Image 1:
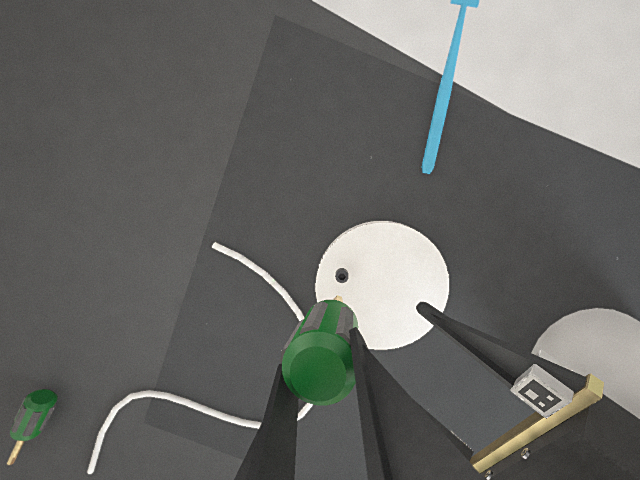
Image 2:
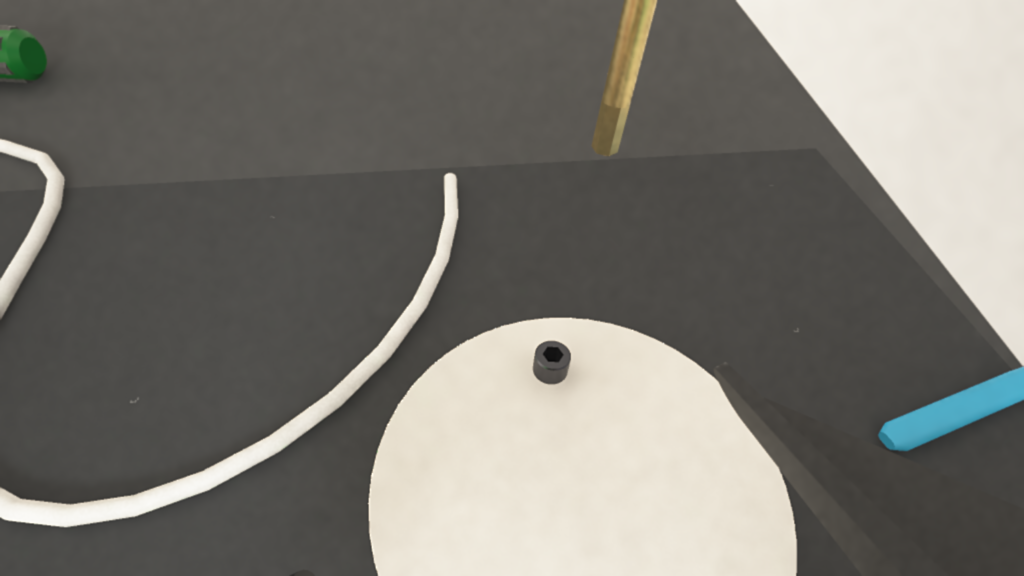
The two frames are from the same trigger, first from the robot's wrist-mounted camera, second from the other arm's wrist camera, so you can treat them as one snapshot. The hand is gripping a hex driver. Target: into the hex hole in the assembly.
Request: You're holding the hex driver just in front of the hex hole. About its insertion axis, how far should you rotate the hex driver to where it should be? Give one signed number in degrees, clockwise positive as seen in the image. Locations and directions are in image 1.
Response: -17°
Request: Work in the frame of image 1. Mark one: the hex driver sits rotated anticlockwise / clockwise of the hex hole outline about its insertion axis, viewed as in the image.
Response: clockwise
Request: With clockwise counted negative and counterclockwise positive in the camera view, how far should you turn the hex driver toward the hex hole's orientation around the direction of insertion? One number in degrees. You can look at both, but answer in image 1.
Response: +17°
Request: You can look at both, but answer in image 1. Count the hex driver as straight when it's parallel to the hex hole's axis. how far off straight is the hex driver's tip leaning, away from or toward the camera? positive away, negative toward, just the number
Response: +6°
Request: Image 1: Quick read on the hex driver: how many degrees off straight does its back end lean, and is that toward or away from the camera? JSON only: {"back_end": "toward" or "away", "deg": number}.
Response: {"back_end": "toward", "deg": 6}
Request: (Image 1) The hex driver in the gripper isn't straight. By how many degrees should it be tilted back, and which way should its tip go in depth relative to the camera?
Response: 6°, tip toward the camera
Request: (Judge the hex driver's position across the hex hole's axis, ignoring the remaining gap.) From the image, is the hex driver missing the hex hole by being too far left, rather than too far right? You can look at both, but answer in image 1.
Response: Yes
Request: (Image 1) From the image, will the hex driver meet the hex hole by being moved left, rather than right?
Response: No
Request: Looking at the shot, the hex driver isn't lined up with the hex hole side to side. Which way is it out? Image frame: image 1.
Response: Left
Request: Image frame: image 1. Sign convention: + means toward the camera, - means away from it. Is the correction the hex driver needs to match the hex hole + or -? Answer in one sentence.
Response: The correction is -.
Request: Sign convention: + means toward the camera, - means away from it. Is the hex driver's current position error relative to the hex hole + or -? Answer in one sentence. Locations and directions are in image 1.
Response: The error is +.
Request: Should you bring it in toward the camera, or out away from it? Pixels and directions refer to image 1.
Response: Out away from it
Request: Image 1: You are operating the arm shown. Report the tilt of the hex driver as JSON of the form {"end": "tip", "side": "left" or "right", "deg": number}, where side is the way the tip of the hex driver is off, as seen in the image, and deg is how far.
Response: {"end": "tip", "side": "right", "deg": 4}
